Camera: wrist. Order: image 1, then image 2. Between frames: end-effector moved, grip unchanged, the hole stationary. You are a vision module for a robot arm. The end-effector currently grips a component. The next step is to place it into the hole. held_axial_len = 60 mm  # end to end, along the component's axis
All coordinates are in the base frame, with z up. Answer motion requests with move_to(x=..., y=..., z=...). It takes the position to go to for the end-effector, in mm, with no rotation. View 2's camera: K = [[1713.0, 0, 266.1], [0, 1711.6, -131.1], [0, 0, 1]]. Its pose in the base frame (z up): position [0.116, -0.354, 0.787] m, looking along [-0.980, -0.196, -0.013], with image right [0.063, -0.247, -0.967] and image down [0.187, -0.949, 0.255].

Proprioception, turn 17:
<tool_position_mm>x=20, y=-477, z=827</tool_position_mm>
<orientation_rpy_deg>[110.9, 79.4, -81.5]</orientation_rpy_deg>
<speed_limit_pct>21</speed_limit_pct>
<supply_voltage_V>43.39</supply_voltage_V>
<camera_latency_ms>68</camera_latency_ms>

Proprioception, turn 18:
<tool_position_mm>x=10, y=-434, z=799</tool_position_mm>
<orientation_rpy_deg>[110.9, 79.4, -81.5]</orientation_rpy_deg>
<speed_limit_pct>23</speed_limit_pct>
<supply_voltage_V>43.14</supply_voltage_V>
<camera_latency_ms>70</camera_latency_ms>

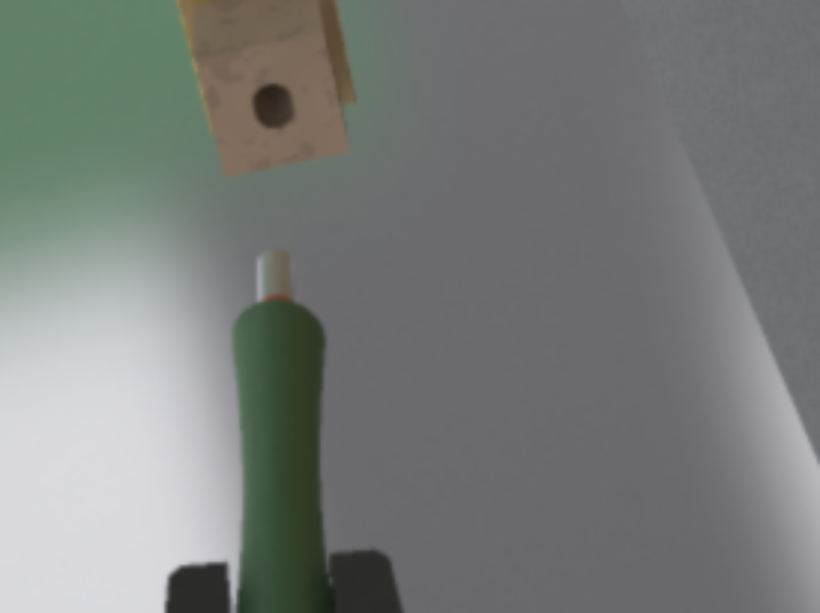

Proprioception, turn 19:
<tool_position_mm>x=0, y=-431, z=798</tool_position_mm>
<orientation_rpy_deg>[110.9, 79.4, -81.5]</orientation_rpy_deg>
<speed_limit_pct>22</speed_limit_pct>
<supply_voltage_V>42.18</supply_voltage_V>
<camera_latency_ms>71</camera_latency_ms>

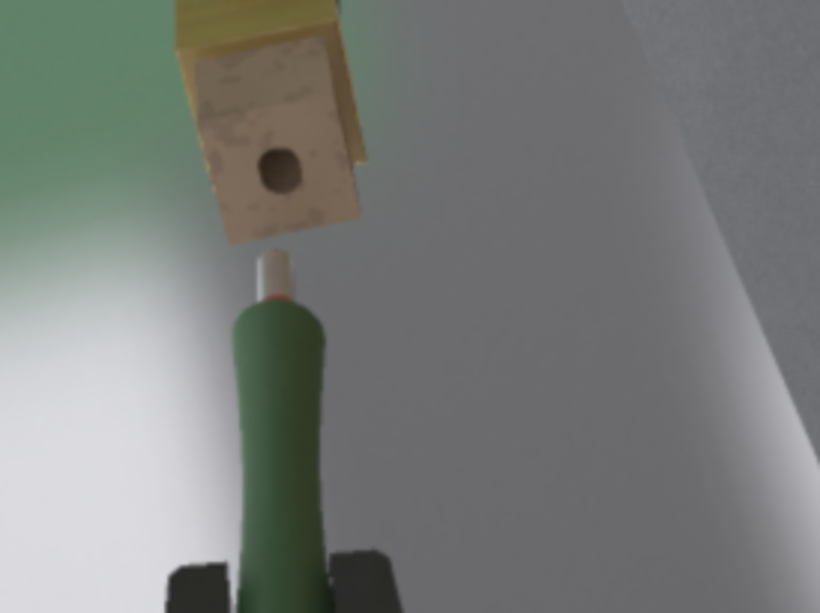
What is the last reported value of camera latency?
71 ms

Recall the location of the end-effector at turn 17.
x=20, y=-477, z=827

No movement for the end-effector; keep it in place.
move_to(x=0, y=-431, z=798)
